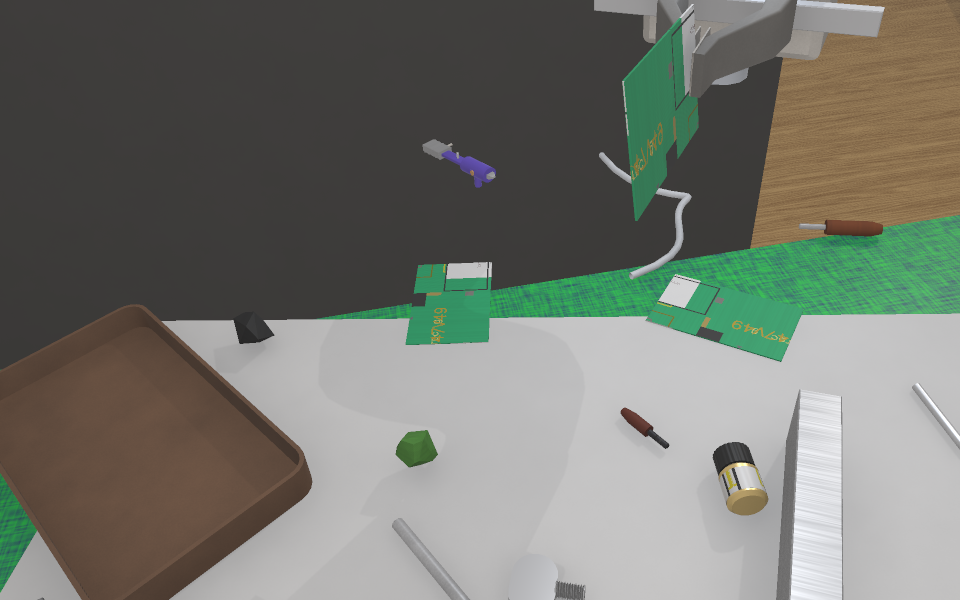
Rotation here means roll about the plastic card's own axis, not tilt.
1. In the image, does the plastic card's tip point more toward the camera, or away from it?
toward

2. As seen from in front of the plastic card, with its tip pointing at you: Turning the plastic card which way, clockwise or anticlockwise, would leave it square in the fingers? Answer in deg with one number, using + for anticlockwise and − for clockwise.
-8

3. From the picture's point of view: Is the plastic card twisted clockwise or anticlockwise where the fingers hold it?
anticlockwise

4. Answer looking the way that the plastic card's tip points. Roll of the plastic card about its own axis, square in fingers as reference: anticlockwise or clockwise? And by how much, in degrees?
clockwise, 8°

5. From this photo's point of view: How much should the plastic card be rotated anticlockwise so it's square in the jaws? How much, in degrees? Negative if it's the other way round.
-8
